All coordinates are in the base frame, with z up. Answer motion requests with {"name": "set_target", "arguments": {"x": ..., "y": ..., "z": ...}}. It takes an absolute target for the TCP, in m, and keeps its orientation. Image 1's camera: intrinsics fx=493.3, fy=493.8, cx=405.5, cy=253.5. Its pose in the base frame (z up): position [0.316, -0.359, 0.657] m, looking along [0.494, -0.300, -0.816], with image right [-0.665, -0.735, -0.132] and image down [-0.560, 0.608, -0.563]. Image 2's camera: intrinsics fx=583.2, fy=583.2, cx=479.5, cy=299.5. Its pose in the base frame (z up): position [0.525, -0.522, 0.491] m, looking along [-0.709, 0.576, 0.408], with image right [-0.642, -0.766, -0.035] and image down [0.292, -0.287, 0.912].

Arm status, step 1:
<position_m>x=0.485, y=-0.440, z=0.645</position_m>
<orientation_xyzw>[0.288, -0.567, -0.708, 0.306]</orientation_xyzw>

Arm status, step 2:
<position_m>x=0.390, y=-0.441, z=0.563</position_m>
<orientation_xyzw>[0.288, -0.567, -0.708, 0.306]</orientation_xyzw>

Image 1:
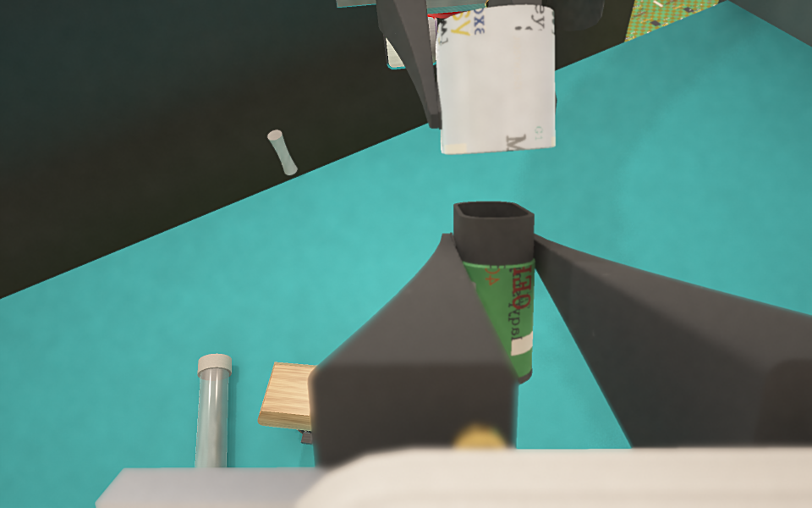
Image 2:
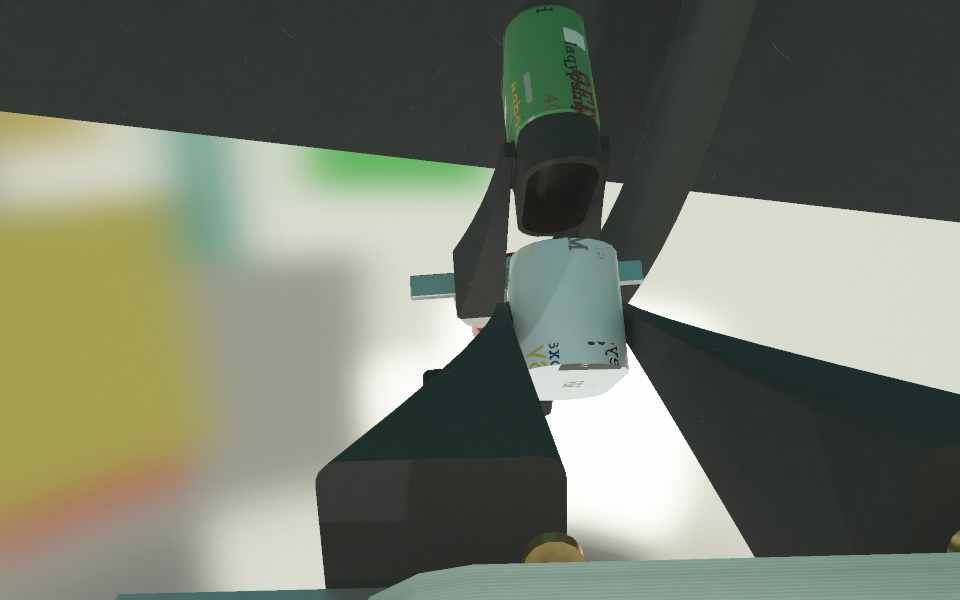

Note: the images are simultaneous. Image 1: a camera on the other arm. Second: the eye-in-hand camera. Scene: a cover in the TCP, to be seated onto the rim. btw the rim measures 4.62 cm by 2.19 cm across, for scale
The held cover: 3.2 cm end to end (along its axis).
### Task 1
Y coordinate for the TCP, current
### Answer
-0.441
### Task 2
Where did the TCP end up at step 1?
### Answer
x=0.485, y=-0.440, z=0.645
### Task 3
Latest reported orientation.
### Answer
[0.288, -0.567, -0.708, 0.306]
